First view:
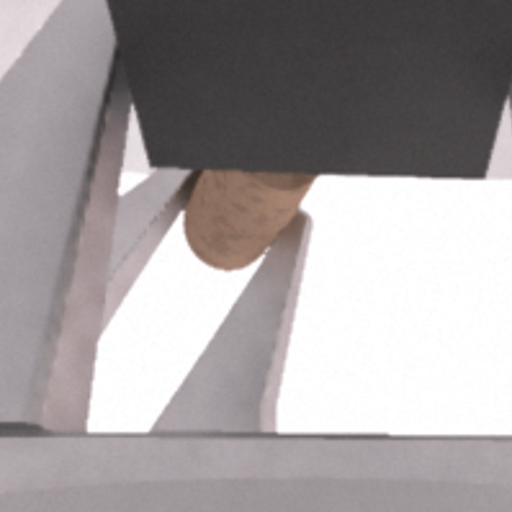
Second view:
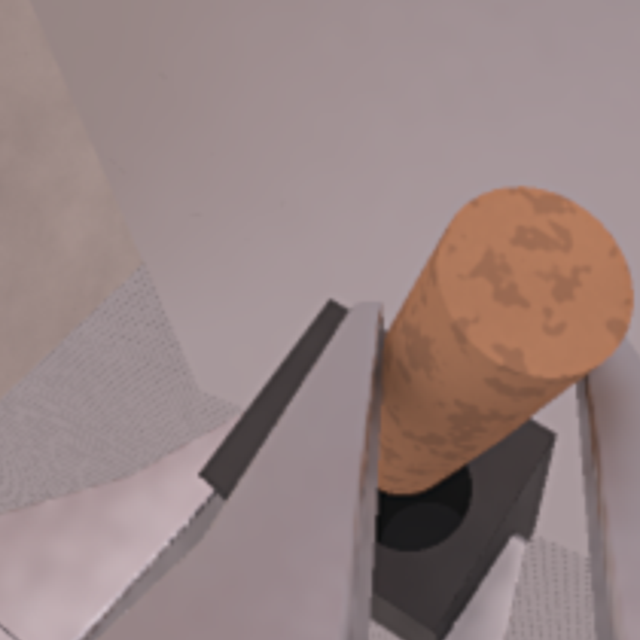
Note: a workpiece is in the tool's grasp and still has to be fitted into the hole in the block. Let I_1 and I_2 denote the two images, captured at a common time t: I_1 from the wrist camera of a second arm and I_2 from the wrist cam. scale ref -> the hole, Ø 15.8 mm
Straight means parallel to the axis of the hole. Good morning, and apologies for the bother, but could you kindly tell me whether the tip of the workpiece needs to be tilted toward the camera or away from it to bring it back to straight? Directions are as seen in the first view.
Away
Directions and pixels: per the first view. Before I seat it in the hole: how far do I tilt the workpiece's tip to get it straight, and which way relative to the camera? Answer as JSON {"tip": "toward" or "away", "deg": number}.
{"tip": "away", "deg": 13}
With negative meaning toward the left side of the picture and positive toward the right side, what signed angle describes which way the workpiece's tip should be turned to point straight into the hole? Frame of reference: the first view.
-13°
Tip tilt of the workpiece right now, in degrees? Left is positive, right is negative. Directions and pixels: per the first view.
-13°
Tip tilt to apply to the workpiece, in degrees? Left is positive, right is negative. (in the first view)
+13°
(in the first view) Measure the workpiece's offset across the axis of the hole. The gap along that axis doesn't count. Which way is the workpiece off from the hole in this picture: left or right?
right
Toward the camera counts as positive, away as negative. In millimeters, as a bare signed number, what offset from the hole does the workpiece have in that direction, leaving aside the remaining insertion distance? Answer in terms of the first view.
-1.4
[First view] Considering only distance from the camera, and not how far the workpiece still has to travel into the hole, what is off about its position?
It is too far from the camera
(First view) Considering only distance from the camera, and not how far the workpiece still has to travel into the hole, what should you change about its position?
Move it closer to the camera
